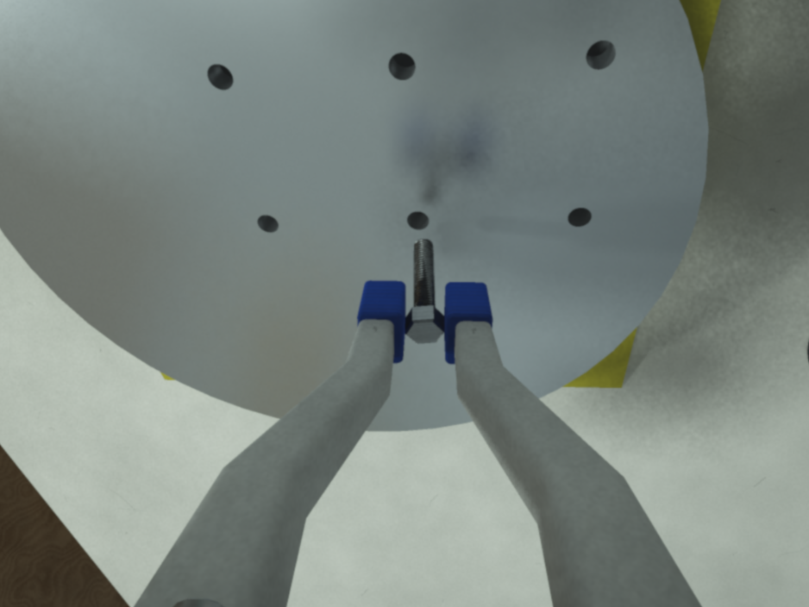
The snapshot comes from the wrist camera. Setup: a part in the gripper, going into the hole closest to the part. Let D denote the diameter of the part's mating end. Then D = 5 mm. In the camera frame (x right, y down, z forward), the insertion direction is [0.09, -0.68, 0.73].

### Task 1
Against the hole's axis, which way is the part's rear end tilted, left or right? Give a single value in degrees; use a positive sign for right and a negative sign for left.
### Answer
6

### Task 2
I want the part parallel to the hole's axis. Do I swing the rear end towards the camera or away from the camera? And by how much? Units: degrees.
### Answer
3° towards

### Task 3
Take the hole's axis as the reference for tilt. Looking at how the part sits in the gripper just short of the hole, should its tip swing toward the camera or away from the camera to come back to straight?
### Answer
Its tip should swing 3° away from the camera.
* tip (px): (423, 245)
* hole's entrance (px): (418, 220)
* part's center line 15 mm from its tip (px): (424, 288)
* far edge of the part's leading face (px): (422, 252)
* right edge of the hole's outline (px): (429, 222)
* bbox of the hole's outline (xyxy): [407, 211, 429, 229]
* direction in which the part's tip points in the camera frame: [0.00, -0.72, 0.69]
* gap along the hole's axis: 10.7 mm
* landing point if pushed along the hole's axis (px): (426, 220)
